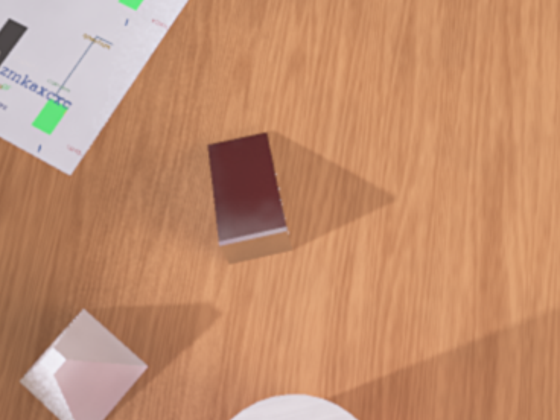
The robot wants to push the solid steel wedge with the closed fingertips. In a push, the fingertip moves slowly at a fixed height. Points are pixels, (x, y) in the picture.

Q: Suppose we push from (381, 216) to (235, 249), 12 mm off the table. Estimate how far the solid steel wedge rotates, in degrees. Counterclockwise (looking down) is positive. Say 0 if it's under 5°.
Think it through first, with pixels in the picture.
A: In the picture, it goes mostly left.
The center of mass is at (249, 207).
The push's line passes below the center of mass.
Pushing left, below the center of mass, turns it clockwise.
Answer: -49
